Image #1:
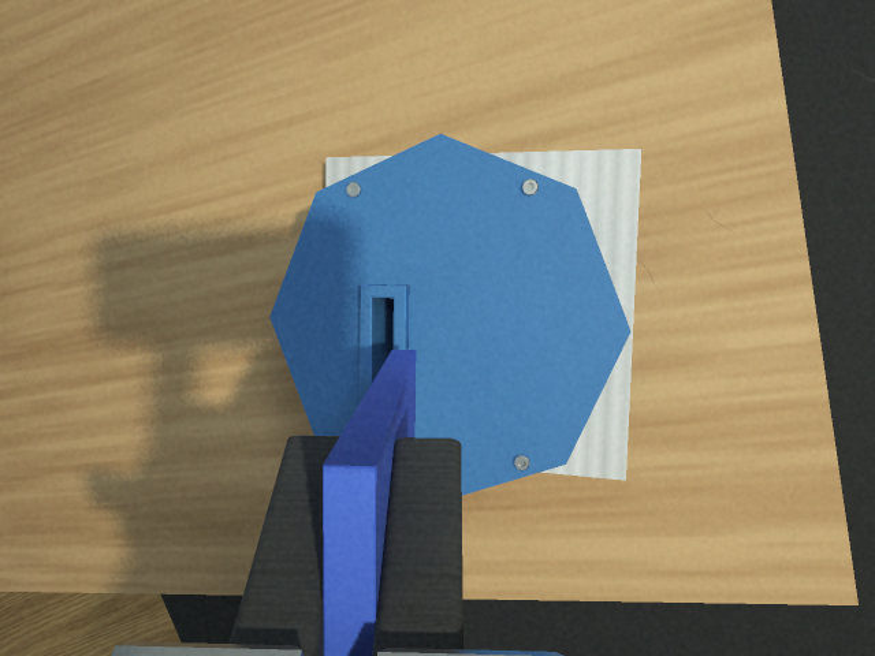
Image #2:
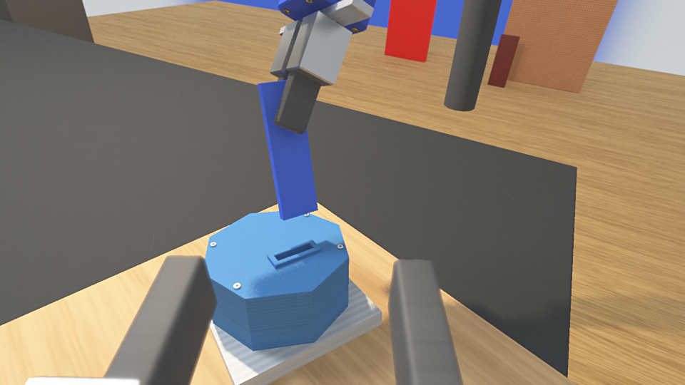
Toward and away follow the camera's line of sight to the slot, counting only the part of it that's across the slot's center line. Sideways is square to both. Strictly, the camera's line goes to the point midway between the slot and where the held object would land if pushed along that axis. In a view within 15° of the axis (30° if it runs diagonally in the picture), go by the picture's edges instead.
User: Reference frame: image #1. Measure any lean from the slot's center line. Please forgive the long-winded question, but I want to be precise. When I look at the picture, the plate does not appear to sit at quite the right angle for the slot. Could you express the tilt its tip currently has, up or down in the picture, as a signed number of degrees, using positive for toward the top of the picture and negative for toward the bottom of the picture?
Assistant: +7.1°
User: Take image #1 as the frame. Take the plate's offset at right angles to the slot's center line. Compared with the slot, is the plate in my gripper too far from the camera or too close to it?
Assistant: It's too close to the camera.
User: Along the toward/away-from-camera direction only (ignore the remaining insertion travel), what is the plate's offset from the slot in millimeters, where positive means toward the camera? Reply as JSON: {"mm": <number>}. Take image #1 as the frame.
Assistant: {"mm": 6.2}
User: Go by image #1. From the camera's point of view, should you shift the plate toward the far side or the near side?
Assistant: The far side
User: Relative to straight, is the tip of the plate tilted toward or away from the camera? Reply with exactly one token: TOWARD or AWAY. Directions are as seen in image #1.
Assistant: AWAY
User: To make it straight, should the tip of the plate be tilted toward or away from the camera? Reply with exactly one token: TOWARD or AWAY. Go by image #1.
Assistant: TOWARD
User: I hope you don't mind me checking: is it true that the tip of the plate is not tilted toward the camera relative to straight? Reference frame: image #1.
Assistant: Yes
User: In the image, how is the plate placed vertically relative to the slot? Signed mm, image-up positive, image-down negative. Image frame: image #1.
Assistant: -16.9 mm
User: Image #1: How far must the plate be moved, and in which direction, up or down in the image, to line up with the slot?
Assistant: 16.9 mm up
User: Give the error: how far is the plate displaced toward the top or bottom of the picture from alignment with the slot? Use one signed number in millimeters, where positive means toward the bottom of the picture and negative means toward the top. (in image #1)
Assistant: +16.9 mm
